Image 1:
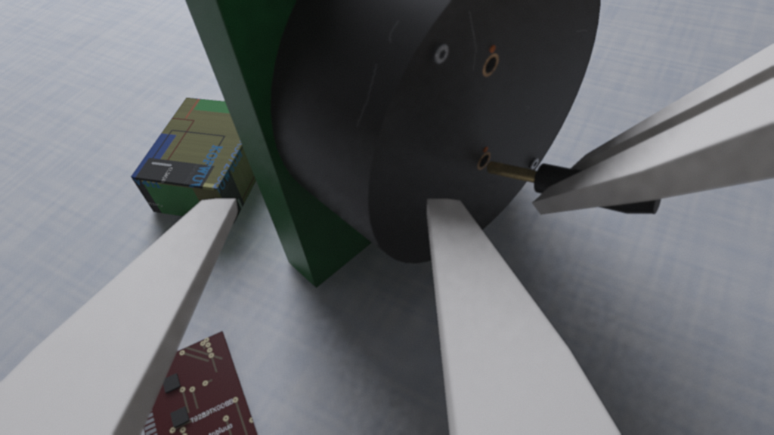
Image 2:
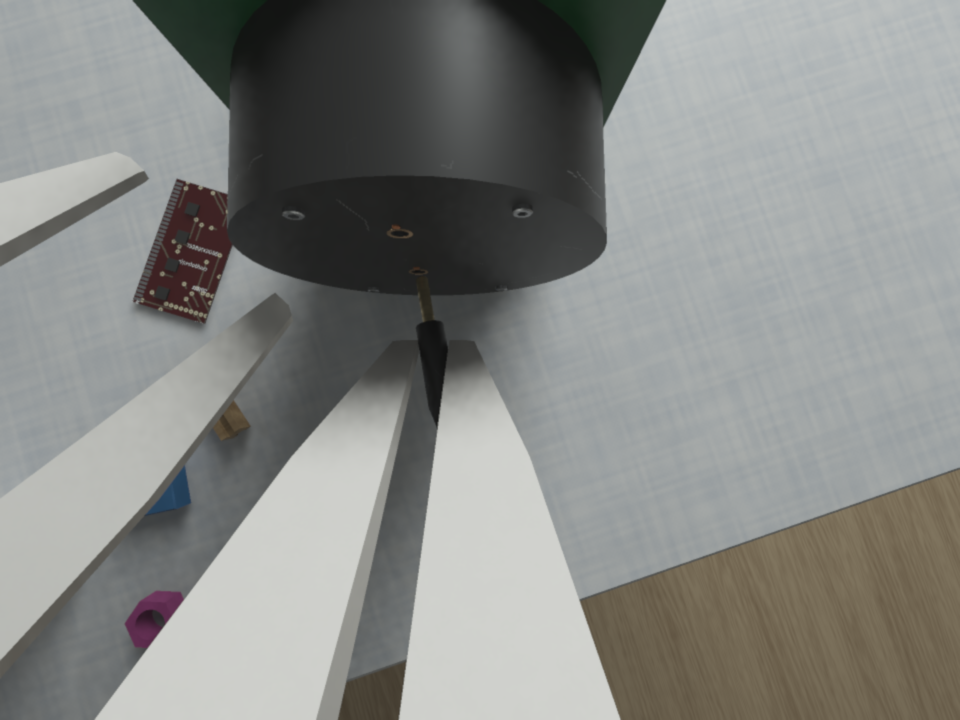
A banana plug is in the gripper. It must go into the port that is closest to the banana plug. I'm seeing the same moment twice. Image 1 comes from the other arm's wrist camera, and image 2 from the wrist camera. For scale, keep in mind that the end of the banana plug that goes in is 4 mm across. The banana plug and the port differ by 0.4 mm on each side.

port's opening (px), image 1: [484, 160]
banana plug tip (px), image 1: [488, 166]
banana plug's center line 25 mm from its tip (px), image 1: [562, 182]
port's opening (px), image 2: [418, 271]
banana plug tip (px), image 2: [421, 277]
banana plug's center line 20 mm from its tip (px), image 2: [430, 331]
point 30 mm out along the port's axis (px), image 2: [419, 361]
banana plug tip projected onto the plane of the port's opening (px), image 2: [421, 273]
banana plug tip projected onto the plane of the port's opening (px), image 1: [485, 164]

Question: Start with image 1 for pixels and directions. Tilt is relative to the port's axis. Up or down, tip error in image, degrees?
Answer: Down 17°

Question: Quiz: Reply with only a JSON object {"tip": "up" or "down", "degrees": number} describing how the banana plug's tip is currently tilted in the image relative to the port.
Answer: {"tip": "down", "degrees": 17}

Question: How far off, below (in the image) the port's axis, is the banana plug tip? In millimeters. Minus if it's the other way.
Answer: 1

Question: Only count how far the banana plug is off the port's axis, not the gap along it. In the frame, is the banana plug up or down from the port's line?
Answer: It's down from the line in the frame.

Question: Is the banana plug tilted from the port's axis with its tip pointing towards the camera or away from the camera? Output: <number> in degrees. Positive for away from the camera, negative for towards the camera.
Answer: 5

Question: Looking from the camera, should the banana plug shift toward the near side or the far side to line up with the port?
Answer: Near side

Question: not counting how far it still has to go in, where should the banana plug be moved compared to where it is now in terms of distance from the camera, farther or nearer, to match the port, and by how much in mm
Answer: nearer, 2 mm

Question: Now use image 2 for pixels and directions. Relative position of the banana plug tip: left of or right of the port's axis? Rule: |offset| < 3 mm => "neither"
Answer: neither
